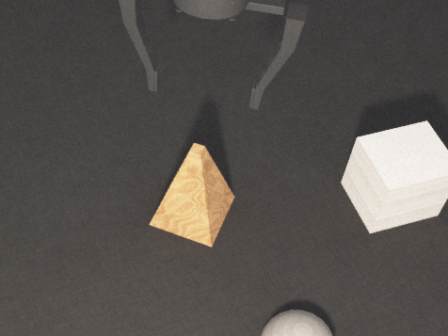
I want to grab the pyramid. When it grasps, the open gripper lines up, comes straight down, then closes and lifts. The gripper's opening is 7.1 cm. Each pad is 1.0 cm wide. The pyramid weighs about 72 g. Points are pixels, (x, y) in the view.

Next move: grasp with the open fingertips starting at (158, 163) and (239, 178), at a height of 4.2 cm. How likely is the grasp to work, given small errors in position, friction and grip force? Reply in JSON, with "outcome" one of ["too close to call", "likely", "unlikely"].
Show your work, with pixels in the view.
Way in: clear.
The fingers overlap it by 3.6 cm from their tips.
Width at the pads: 3.5 cm
Once gripped, the pads press on it about 20° from head-on.
Weight: about 72 g
Center of mass: (193, 193), 1.2 cm horizontally from the middle of where it's gripped
The pads can hold that.
Answer: {"outcome": "likely"}
